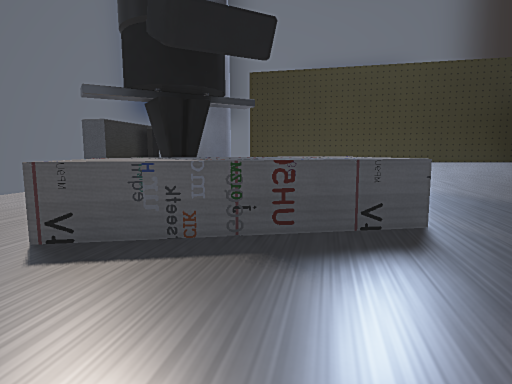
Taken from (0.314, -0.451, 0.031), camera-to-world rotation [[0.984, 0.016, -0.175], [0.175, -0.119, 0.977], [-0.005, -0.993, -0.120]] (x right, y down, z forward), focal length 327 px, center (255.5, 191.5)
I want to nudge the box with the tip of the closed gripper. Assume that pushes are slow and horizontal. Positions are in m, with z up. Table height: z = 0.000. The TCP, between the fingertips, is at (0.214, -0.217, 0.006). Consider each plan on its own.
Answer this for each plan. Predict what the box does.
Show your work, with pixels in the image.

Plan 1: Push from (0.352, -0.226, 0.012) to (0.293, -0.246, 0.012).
Center of mass: (235, 185)
Path: (371, 180) to (280, 182)
Looking along the push, its line passes 0.031 m right of the center of mass.
Pushing on the right turns it counterclockwise.
Answer: It slides, and turns counterclockwise by about 15° (seen from above).

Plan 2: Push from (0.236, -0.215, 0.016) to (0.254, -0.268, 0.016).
Center of mass: (235, 185)
Path: (208, 173) to (209, 178)
Looking along the push, its line passes 0.013 m right of the center of mass.
Pushing on the right turns it counterclockwise.
Answer: It slides, and turns counterclockwise by about 10° (seen from above).

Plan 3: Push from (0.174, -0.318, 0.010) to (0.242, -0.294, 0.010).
Center of mass: (235, 185)
Path: (16, 197) to (171, 193)
Looking along the push, its line passes 0.003 m left of the center of mass.
That leaves almost no lever to turn it.
Answer: It slides along with almost no turn.
